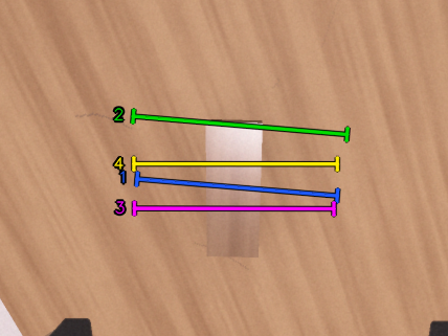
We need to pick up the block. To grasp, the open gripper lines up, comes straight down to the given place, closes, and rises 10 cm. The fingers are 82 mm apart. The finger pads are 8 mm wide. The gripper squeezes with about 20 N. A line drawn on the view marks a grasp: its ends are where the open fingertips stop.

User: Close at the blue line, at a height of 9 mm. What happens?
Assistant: It's held firmly, and lifts cleanly.
